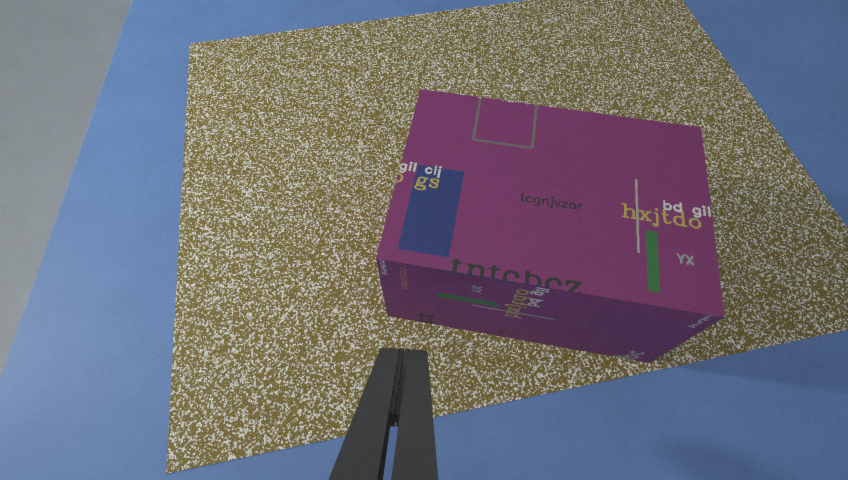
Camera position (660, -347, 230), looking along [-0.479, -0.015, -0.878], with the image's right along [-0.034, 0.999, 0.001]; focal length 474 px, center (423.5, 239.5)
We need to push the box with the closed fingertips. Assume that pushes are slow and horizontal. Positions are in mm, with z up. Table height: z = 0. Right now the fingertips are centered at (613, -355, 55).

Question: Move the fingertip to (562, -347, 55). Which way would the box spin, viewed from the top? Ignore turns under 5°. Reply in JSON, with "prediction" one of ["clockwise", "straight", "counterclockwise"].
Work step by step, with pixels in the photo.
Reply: The push goes from (404, 354) to (430, 234).
In the photo, it goes mostly up.
The center of mass is at (535, 226). Projected to the push's height, it's at (545, 201).
The push's line passes left of the center of mass.
Pushing up, left of the center of mass, turns it clockwise.
Answer: {"prediction": "clockwise"}

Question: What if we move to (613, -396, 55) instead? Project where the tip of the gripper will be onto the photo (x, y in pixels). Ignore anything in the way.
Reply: (294, 348)

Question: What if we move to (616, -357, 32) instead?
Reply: (401, 375)
